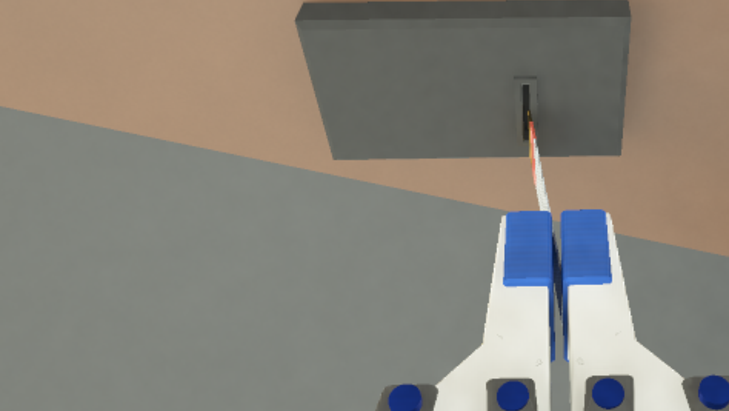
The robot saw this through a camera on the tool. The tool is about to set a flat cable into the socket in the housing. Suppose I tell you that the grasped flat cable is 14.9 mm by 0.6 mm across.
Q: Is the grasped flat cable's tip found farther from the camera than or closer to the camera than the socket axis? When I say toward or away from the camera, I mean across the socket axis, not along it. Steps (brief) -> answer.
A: Leading end at (530, 136), socket at (526, 114)
Gap along the axis ≈ 0.2 mm
Pushed straight in, it lands at (530, 135)
Its miss has a component of 21.2 px farther from the camera
Scale that way ≈ 3.42 px/mm
Offset = 21.2 / 3.42 = 6.2 mm
Answer: Farther

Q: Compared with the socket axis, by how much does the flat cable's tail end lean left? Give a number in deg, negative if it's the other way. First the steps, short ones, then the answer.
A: Leading end at (530, 136)
30 mm back along its center line: (548, 231)
If it were straight, that would be at (528, 233)
The difference has a component of 19.9 px right
At about 5.03 px/mm, that's 19.9 / 5.03 = 4.0 mm
Its tail end leans asin(4.0 / 30) = 8° that way, so its leading end points left
Answer: -8

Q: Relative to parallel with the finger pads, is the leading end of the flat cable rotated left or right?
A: Left

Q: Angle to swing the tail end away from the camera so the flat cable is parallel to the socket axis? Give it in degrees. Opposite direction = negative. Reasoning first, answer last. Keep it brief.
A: If it were straight, the flat cable would be seen about 40° from end-on
It's seen about 40° from end-on
Its tail end leans 40 - 40 = 0°
Answer: 0

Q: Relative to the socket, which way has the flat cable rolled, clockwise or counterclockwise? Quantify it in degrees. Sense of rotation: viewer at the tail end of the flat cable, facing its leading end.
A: Counterclockwise, 1 degree

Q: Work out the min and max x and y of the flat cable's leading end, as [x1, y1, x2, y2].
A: [527, 110, 532, 160]

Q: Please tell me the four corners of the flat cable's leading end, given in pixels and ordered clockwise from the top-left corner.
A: (527, 110), (530, 110), (532, 159), (530, 160)

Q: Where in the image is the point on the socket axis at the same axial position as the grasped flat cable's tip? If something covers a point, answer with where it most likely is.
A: (526, 114)
